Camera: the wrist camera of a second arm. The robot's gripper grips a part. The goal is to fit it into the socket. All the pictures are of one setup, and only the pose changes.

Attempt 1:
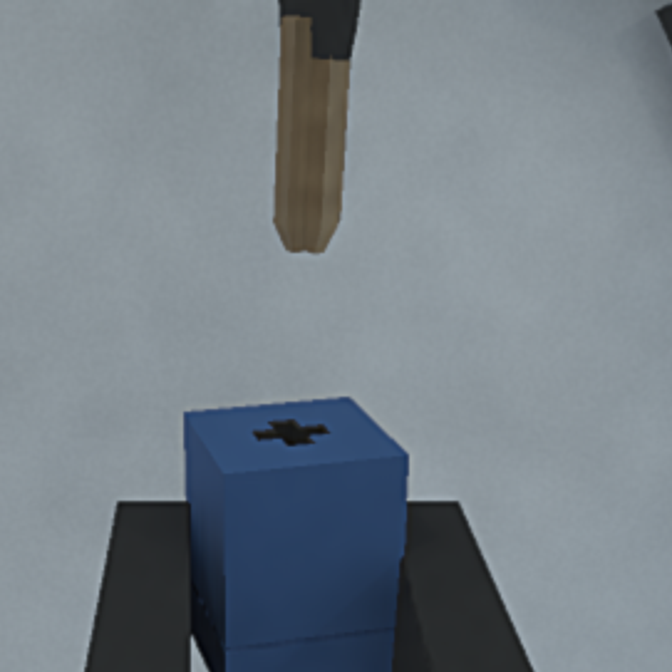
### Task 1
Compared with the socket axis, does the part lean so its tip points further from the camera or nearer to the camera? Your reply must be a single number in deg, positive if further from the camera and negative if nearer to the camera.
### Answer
-0.6
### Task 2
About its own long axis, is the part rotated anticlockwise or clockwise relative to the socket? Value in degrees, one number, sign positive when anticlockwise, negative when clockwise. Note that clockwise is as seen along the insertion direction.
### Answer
22.2
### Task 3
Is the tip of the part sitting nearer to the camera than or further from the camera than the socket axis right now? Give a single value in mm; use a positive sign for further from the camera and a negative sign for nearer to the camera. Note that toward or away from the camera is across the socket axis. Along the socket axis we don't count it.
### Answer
3.4
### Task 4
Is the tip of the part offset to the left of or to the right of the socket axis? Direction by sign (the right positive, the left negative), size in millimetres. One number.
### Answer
1.1

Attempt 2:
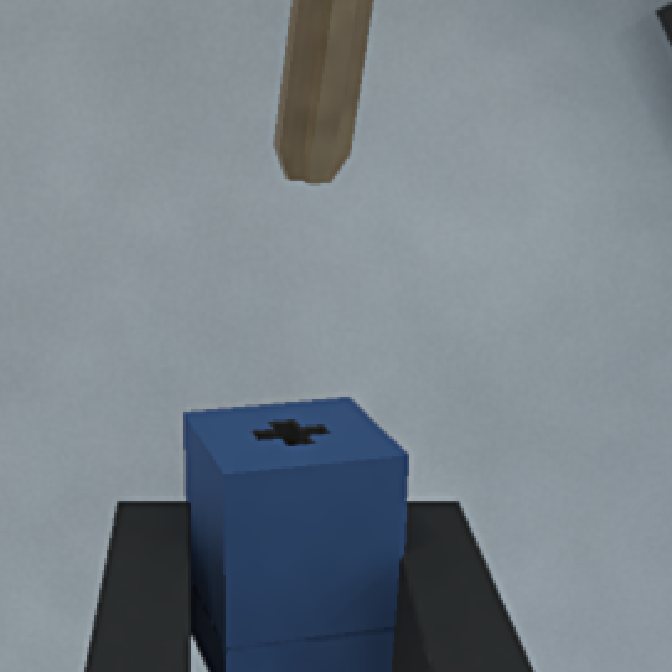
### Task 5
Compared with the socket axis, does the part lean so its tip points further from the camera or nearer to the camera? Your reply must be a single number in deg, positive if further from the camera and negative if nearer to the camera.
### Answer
-2.0
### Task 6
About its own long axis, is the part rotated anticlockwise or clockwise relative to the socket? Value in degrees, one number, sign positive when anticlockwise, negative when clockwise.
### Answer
0.0
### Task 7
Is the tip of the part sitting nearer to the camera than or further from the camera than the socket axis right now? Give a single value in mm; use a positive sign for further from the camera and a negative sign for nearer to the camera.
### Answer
-1.7
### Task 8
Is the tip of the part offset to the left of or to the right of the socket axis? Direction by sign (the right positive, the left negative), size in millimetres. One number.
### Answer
1.1

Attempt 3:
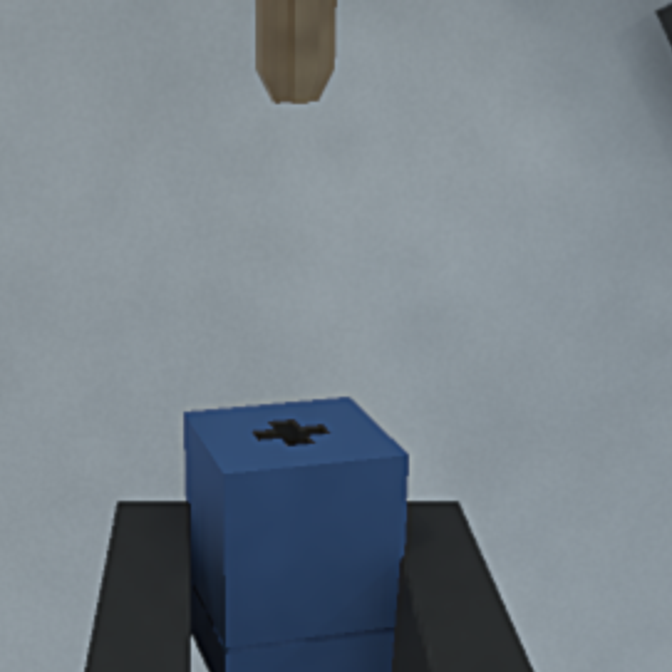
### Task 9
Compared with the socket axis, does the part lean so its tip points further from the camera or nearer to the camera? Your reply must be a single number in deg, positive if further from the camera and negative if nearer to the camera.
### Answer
0.0
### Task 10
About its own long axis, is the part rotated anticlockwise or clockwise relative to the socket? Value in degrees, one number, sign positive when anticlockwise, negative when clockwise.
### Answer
0.0
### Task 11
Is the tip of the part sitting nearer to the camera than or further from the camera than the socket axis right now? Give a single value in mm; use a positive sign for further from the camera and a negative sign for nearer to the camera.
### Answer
0.0
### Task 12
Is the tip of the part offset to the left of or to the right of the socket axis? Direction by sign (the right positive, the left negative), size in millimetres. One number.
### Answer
0.0

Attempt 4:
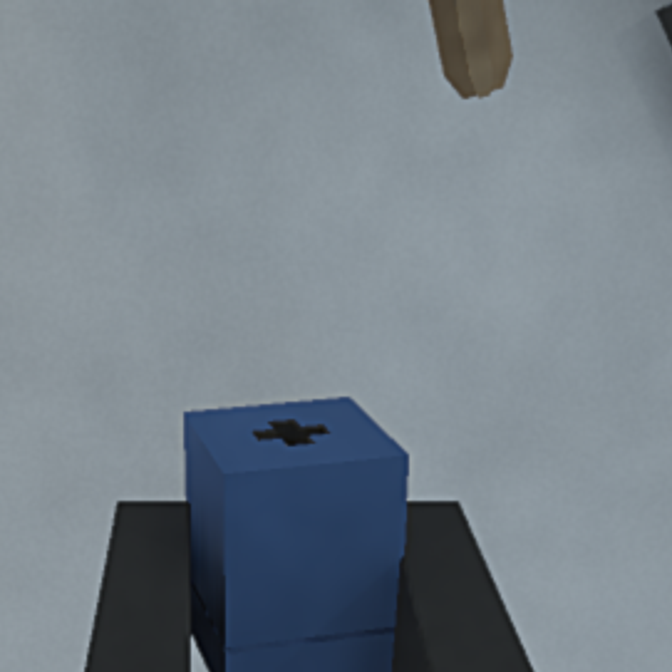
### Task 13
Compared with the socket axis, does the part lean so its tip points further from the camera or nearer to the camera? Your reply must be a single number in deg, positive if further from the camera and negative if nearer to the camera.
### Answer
6.2
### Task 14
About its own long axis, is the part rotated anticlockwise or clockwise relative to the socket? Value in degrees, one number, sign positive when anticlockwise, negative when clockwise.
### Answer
-17.5
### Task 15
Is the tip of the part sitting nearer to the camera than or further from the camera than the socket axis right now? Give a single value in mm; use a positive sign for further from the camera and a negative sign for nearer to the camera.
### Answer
13.8
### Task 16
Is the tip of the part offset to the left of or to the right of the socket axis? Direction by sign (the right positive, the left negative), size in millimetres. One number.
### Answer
15.6

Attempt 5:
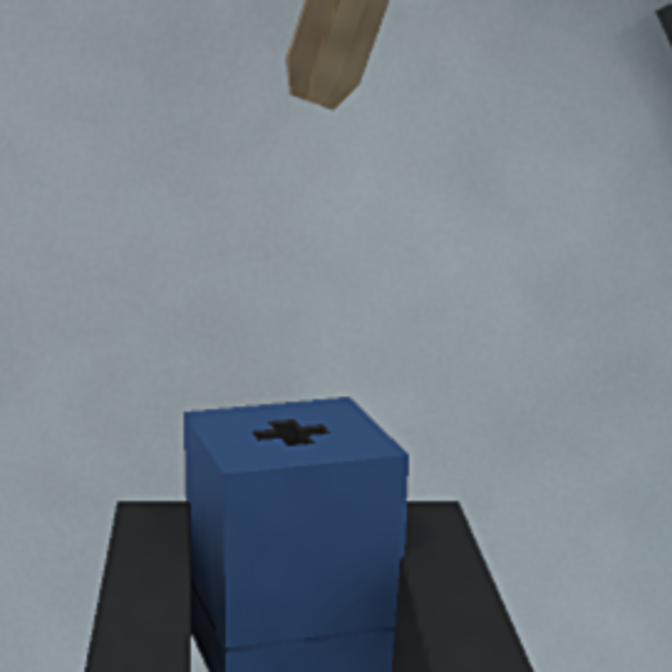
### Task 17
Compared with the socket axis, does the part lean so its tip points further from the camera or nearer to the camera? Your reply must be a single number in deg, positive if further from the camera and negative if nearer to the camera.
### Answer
-8.5
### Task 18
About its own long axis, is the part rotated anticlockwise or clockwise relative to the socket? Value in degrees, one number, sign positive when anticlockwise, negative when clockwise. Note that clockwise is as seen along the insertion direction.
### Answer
-8.6
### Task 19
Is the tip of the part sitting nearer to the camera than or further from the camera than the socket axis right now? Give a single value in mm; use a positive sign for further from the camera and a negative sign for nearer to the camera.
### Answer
-2.4
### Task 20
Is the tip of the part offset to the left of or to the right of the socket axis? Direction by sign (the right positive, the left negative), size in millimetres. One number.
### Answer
1.3

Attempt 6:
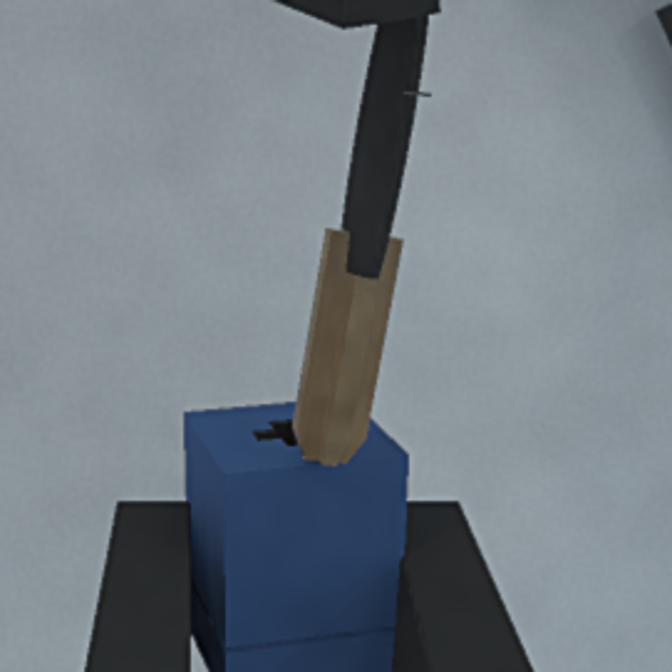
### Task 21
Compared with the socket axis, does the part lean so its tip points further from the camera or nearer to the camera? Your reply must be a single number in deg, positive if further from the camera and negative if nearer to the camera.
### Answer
-7.7
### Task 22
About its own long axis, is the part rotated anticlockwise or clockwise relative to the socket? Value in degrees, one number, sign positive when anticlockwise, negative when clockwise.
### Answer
-3.9
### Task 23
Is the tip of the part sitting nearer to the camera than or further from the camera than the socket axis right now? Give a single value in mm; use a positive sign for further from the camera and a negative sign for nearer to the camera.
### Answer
-8.0
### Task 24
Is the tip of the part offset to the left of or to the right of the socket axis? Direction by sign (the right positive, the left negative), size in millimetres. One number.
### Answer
2.9

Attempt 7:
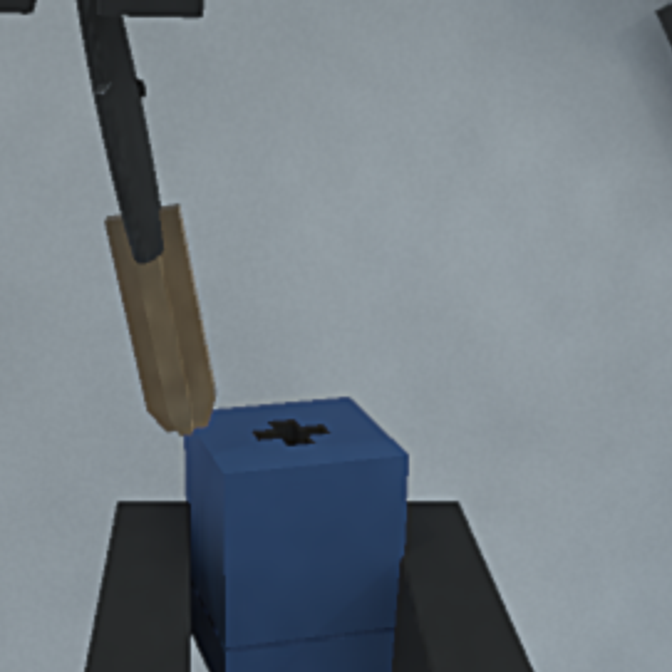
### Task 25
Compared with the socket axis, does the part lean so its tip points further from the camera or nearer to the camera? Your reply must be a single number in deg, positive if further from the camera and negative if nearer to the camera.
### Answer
2.4
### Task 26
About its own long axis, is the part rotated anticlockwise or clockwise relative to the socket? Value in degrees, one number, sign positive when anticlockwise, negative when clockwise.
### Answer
-16.3
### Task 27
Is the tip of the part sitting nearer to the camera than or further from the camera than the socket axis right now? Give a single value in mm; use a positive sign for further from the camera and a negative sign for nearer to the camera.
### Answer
-4.8
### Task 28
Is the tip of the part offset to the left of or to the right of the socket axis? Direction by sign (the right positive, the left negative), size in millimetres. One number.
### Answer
-9.1
